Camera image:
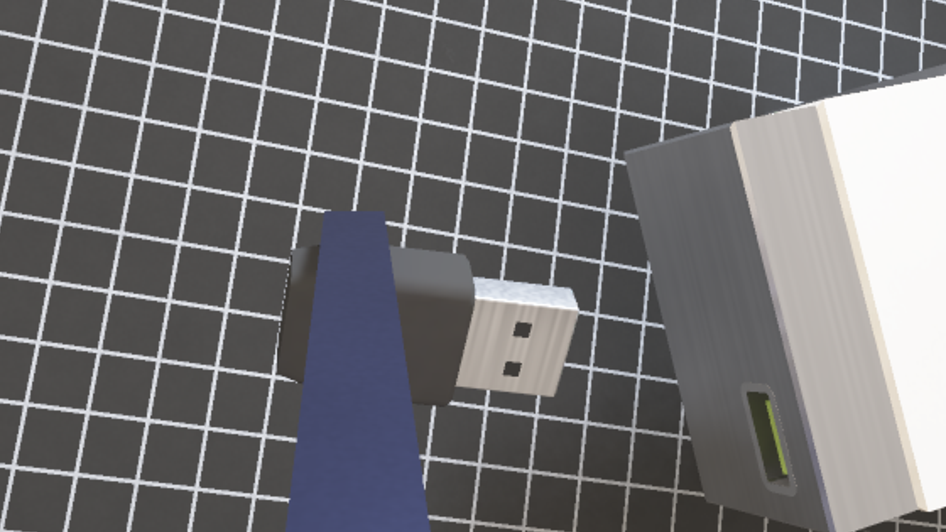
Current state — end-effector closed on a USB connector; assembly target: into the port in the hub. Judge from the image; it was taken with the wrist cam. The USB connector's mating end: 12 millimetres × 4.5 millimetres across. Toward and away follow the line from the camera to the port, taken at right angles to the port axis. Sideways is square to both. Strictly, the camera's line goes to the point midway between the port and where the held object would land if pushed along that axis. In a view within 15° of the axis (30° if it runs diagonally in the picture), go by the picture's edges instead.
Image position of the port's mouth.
(768, 438)

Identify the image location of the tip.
(563, 343)

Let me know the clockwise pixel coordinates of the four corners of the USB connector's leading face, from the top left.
(572, 287), (580, 310), (555, 398), (548, 373)

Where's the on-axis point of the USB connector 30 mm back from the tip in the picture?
(298, 313)

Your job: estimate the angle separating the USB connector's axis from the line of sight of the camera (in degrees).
73°

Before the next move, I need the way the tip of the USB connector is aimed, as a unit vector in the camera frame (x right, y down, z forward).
[0.99, 0.13, 0.08]

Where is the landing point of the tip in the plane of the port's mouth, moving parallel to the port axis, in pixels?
(807, 281)

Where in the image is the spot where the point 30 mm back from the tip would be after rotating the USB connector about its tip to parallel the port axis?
(309, 407)

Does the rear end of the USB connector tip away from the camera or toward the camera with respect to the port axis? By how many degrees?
away, 6°

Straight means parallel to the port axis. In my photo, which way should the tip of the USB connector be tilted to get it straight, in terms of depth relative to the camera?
Away from the camera

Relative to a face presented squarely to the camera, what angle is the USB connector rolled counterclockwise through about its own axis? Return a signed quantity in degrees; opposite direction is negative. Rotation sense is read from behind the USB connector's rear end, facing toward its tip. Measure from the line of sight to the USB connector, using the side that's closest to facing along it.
-34

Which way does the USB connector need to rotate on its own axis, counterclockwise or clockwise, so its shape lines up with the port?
counterclockwise

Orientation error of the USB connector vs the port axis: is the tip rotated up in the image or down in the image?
down

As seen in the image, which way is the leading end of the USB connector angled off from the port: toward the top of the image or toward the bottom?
bottom

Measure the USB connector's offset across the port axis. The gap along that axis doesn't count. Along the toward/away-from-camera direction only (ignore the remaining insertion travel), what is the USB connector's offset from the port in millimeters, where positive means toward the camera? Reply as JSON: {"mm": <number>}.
{"mm": 19.4}

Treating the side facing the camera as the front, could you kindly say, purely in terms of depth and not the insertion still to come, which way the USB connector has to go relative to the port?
Toward the back

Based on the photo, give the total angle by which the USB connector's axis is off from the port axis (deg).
21°
